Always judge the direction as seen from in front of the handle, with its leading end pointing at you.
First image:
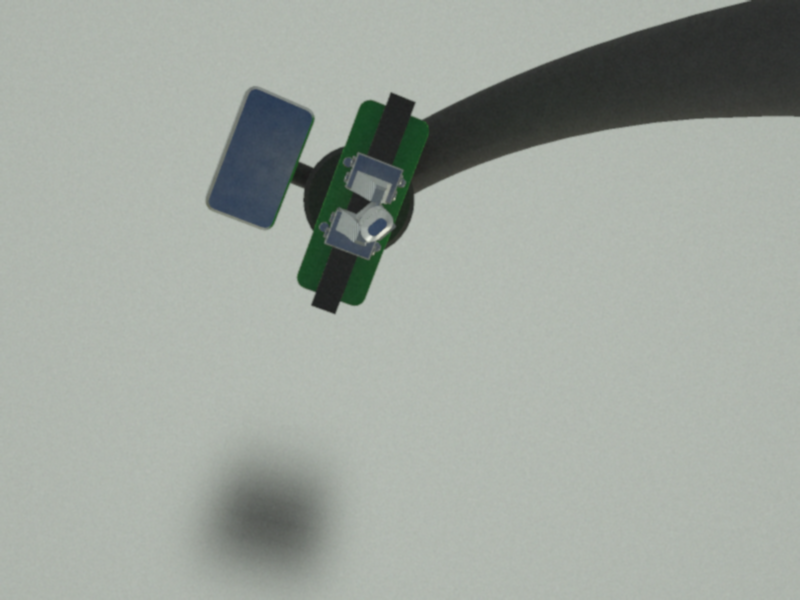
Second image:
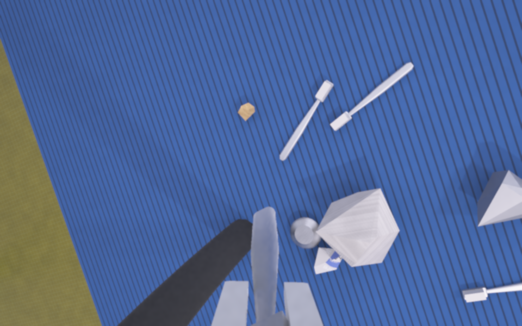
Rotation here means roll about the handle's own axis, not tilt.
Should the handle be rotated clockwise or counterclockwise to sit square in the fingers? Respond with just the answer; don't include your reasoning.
Counterclockwise
